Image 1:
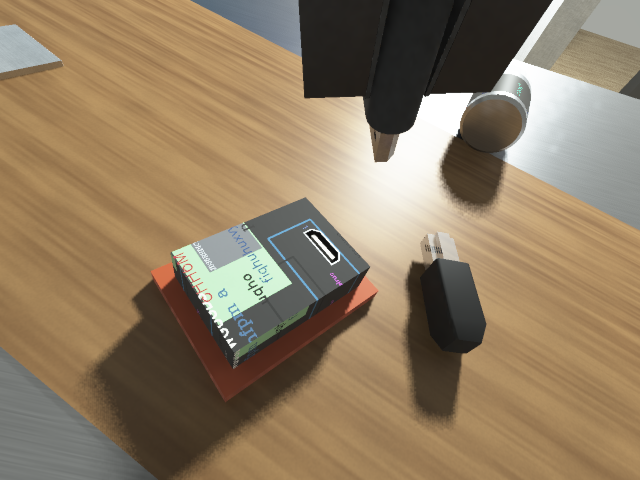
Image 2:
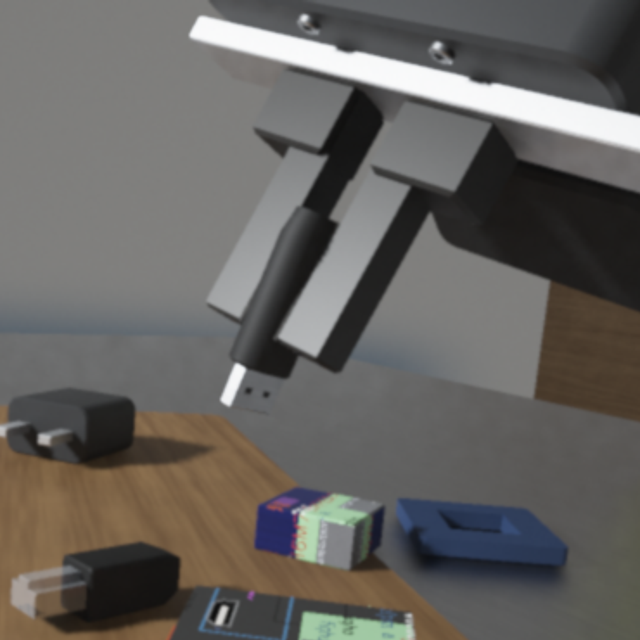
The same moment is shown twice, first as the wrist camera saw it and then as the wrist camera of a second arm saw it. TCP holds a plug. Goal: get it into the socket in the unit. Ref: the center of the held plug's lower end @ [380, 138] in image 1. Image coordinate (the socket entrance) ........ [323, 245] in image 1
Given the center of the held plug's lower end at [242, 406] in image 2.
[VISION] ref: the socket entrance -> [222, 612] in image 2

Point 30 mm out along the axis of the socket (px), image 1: [349, 177]
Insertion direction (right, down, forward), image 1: [-0.22, 0.61, 0.76]
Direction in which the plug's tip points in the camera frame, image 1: [0.00, 0.45, 0.89]
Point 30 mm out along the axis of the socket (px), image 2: [233, 480]
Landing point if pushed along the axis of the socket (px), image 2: [225, 605]
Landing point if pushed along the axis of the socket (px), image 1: [331, 254]
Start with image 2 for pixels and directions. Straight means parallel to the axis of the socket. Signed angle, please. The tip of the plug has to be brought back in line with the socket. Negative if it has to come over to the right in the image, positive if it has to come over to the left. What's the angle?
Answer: -18°
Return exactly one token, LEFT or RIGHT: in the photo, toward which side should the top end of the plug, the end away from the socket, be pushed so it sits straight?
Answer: LEFT
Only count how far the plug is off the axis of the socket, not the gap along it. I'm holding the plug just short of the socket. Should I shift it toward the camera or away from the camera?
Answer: I should shift it toward the camera.
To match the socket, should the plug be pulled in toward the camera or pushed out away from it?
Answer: Pulled in
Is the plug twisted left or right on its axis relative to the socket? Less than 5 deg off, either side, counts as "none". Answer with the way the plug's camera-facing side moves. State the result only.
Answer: Left
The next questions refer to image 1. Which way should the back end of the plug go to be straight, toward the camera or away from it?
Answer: Away from the camera, by 16°.
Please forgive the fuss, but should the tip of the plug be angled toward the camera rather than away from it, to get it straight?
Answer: Yes
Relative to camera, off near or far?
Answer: Near
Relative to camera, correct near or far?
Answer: Far
